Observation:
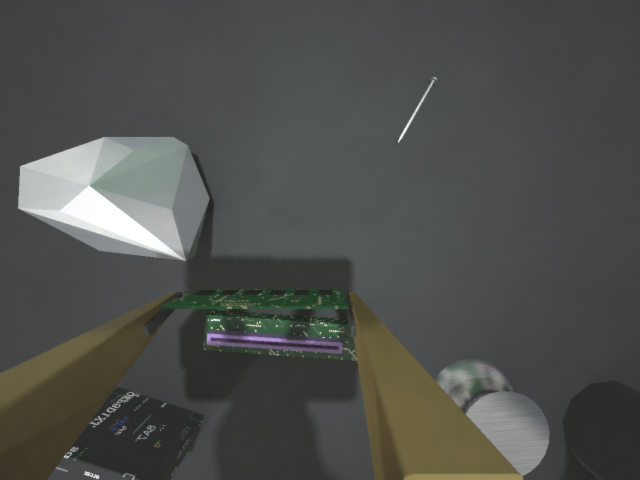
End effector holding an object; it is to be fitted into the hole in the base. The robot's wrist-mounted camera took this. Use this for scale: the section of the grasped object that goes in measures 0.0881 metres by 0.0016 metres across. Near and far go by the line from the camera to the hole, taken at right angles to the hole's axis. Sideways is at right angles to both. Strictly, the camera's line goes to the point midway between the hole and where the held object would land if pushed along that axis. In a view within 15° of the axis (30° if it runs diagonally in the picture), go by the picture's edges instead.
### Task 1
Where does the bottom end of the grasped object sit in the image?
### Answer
[272, 289]
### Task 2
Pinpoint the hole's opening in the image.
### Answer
[274, 343]
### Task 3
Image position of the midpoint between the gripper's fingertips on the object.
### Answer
[263, 295]
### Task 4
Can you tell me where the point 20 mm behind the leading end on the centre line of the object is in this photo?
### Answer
[265, 296]
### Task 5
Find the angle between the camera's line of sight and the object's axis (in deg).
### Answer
15.8
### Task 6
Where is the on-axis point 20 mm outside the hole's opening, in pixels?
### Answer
[268, 358]
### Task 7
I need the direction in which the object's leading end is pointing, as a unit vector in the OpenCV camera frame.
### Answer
[0.00, 0.01, 1.00]
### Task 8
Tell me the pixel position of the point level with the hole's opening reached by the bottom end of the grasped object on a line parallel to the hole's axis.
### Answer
[275, 286]
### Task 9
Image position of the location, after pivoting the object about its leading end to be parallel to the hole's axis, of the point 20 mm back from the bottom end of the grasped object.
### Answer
[265, 297]
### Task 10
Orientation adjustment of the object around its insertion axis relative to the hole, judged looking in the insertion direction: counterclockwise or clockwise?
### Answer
clockwise
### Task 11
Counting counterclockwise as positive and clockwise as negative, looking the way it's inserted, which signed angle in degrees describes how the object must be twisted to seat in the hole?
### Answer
-4.0°
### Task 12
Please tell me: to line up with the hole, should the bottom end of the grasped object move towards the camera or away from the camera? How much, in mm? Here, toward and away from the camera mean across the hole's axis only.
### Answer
34.9 mm away
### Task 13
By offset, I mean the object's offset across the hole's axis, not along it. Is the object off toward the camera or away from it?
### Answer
toward
